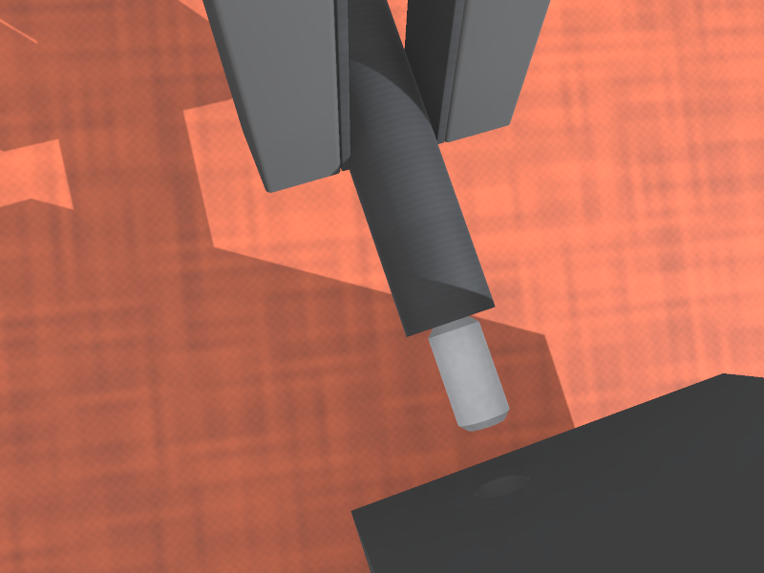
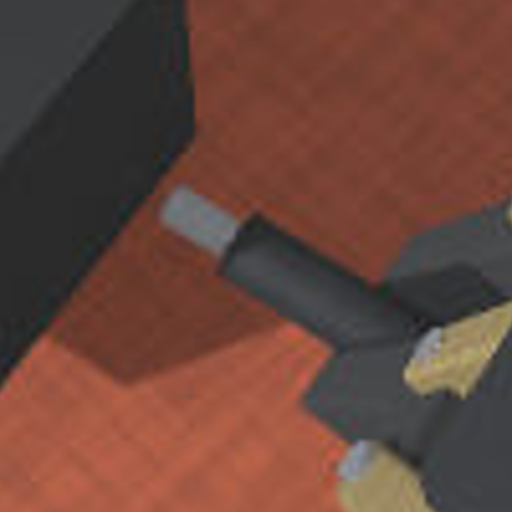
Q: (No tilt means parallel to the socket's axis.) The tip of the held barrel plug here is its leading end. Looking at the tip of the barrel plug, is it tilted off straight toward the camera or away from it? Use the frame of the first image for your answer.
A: Toward

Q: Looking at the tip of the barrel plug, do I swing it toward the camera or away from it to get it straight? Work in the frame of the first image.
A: Away

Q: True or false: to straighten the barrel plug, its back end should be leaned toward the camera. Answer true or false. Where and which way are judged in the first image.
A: true
